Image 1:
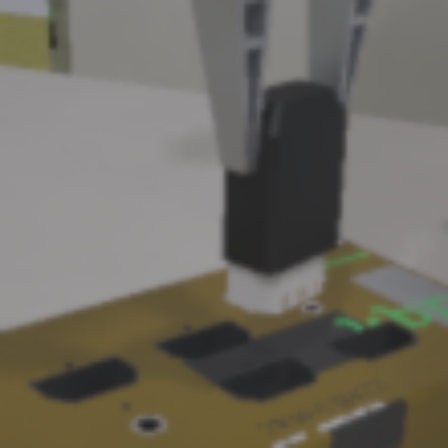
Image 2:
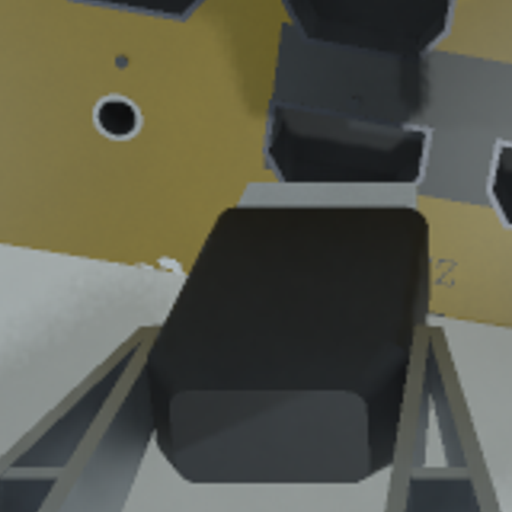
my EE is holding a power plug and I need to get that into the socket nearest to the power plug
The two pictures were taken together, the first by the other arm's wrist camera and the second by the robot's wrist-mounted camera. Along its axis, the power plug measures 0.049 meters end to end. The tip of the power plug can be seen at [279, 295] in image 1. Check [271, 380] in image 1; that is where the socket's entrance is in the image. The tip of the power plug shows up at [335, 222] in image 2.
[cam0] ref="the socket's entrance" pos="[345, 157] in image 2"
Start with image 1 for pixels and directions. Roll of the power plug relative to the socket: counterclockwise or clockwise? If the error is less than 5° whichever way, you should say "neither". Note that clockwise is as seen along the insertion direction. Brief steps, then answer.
Across its tip, its midline runs from [259, 287] to [300, 303]
Matched to the socket, that would run from [262, 286] to [297, 304]
So it's rolled about 11° counterclockwise
Answer: counterclockwise

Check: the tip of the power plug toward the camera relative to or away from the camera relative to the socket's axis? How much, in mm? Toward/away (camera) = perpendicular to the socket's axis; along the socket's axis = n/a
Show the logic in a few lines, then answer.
Image 1: tip at [279, 295], socket at [271, 380]
Image 2: tip at [335, 222], socket at [345, 157]
Let g be the gap along the axis, d the offset away from image 1's camera, and s the offset to the right in image 1
s ≈ 1.1 mm
In image 1 it looks 19.8 mm out along the axis: 0.88 g + 0.48 d = 19.8
In image 2 it looks 8.9 mm out along the axis: 0.42 g - 0.76 d + 0.49 s = 8.9
Solving: g = 21.9 mm, d = 1.1 mm
Answer: away, 1.1 mm
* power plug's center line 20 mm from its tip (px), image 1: [283, 215]
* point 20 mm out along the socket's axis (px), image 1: [274, 304]
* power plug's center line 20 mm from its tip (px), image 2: [313, 295]
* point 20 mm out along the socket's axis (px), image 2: [326, 214]
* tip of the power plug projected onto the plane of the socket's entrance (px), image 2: [354, 158]
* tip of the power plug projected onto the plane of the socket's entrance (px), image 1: [275, 378]

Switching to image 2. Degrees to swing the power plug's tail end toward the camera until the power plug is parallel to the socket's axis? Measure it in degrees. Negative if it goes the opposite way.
0
